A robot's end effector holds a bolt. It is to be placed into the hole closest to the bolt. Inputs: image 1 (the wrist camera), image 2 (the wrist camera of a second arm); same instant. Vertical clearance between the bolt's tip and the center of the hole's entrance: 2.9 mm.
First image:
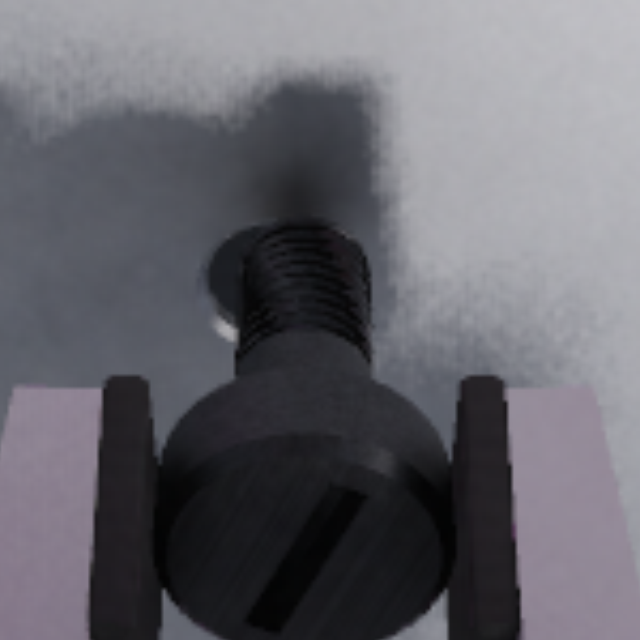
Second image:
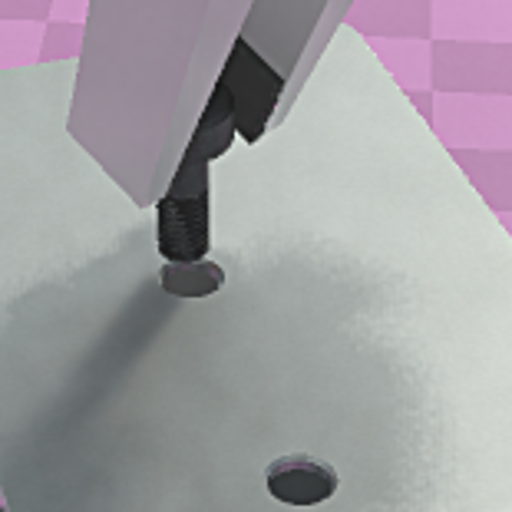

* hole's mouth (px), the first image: (275, 286)
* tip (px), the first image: (304, 267)
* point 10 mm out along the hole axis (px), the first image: (282, 378)
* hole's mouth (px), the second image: (191, 277)
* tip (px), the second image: (183, 247)
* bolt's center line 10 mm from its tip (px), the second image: (182, 194)
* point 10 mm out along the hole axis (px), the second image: (191, 222)
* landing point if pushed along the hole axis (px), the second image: (183, 263)
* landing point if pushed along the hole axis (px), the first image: (301, 242)
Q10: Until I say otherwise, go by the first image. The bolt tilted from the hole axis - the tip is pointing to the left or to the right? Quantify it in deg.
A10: 2.9° right
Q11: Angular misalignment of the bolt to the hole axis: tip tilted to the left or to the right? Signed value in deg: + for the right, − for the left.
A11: 2.9
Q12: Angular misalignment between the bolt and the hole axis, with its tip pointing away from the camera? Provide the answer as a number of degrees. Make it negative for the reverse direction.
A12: -0.8
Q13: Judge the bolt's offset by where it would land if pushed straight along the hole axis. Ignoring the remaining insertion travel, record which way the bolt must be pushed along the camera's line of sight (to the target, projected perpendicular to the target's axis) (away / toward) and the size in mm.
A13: Away, 3.1 mm
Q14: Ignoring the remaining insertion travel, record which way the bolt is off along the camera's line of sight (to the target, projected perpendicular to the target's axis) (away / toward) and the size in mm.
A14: Toward, 3.1 mm
